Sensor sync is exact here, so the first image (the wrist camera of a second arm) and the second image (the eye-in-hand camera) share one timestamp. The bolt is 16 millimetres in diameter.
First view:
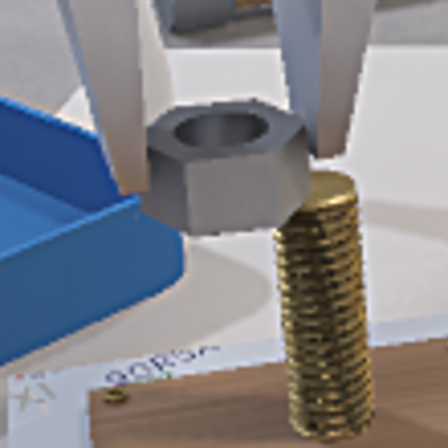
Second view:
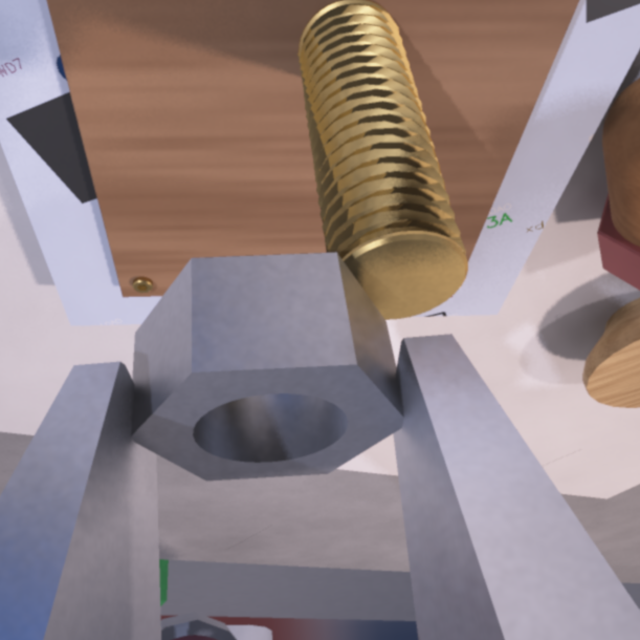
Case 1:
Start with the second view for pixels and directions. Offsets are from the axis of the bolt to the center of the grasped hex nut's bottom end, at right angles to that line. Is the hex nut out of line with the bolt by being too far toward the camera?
No
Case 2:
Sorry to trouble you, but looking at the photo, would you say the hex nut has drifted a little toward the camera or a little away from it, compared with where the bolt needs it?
away
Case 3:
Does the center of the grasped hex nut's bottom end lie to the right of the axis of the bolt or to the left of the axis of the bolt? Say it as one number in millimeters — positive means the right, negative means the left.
-16.4
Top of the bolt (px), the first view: [313, 186]
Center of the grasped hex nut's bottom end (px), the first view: [227, 202]
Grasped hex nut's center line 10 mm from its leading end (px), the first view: [222, 148]
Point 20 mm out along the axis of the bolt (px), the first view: [303, 79]
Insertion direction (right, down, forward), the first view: [0.07, 0.91, 0.42]
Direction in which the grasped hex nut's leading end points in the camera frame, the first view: [0.05, 0.91, 0.42]
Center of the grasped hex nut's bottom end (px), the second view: [262, 324]
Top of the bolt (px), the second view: [400, 282]
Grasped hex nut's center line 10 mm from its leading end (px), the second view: [268, 400]
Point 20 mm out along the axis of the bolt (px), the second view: [436, 448]
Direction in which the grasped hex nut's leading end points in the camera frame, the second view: [-0.07, -0.80, 0.59]
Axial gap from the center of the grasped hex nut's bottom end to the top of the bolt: 1.5 mm
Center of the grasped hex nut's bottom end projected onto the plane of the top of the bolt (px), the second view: [261, 314]
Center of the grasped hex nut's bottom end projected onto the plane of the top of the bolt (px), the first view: [228, 210]
